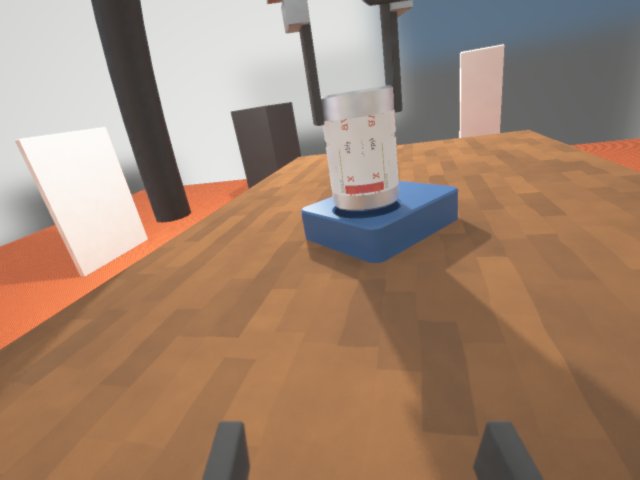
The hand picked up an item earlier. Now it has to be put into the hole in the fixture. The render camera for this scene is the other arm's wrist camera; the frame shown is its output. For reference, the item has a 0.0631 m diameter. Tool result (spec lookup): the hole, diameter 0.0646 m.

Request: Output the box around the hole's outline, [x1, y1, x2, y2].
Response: [334, 196, 400, 217]
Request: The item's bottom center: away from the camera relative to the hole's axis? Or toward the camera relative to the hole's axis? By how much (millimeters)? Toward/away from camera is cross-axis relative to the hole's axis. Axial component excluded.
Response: Can't tell exactly from this view: probably between 4 mm toward and 10 mm away. A closer look or another angle would help.
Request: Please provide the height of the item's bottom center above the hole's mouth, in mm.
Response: 6 mm
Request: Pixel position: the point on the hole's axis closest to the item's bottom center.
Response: (365, 200)
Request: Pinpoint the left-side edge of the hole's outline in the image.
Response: (334, 209)
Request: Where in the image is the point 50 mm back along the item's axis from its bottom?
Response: (360, 148)
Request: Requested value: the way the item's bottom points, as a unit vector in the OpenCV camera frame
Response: [0.15, 0.91, 0.39]
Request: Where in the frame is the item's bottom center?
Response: (366, 200)
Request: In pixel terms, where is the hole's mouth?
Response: (366, 206)
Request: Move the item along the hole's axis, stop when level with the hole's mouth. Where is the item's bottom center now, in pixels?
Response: (366, 206)
